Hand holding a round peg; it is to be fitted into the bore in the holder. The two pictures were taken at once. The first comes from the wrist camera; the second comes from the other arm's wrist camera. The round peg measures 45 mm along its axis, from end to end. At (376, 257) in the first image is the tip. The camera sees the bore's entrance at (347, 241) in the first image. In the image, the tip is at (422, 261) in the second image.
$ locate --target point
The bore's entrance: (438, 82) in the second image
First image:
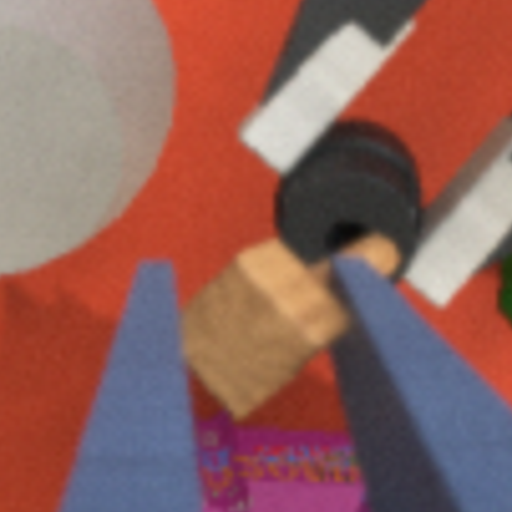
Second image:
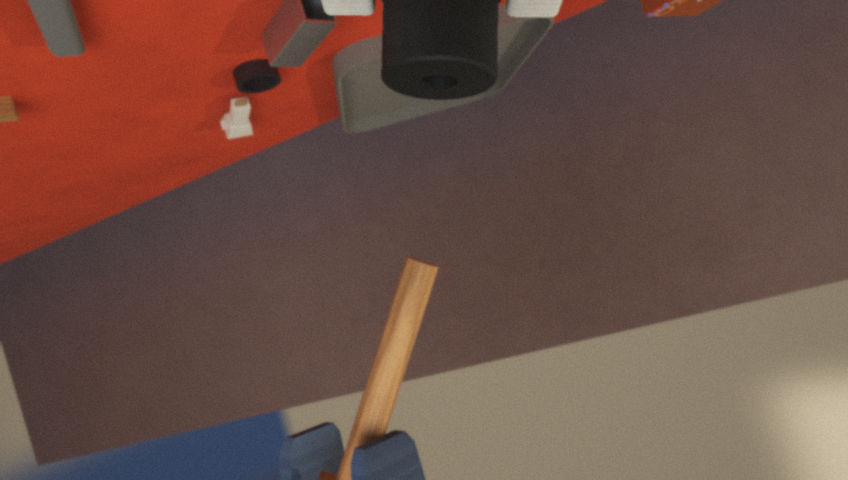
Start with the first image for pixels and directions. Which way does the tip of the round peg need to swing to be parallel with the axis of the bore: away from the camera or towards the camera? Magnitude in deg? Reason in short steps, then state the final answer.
Tip at (376, 257)
30 mm back along its center line: (294, 306)
If it were straight, that would be at (379, 353)
The difference has a component of 44.6 px towards the camera
At about 10.31 px/mm, that's 44.6 / 10.31 = 4.3 mm
Its tail end leans asin(4.3 / 30) = 8° that way, so its tip points away from the camera
Answer: towards, 8°
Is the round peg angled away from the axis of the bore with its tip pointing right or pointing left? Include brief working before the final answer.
Tip at (376, 257)
30 mm back along its center line: (294, 306)
If it were straight, that would be at (379, 353)
The difference has a component of 85.6 px left
At about 11.27 px/mm, that's 85.6 / 11.27 = 7.6 mm
Its tail end leans asin(7.6 / 30) = 15° that way, so its tip points right
Answer: right
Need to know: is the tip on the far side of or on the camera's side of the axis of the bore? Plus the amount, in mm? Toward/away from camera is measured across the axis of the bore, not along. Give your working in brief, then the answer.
The first image: tip at (376, 257), bore at (347, 241)
The second image: tip at (422, 261), bore at (438, 82)
Let g be the gap along the axis, d the offset away from the first image's camera, and s the offset to the right in the first image
s ≈ 3.3 mm
In the first image it looks 1.9 mm out along the axis: 0.28 g + 0.96 d - 0.03 s = 1.9
In the second image it looks 24.1 mm out along the axis: 0.94 g + 0.25 d - 0.23 s = 24.1
Solving: g = 28.1 mm, d = -6.1 mm
Answer: camera's side, 6.1 mm
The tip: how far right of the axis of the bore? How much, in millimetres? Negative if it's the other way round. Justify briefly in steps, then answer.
Tip at (376, 257), bore at (347, 241)
Gap along the axis ≈ 28.1 mm
Pushed straight in, it lands at (373, 194)
Its miss has a component of 25.8 px right
Scale that way ≈ 7.81 px/mm
Offset = 25.8 / 7.81 = 3.3 mm
Answer: 3.3
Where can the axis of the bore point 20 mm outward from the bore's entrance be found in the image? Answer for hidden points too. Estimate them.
(346, 288)
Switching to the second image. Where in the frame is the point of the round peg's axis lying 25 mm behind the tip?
(369, 429)
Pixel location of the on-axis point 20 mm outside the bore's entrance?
(436, 209)
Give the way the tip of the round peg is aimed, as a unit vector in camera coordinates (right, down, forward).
[0.30, -0.95, -0.03]
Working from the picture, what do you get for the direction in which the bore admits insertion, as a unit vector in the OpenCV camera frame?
[0.02, -1.00, 0.04]
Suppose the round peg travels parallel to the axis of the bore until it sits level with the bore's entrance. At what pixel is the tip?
(426, 64)
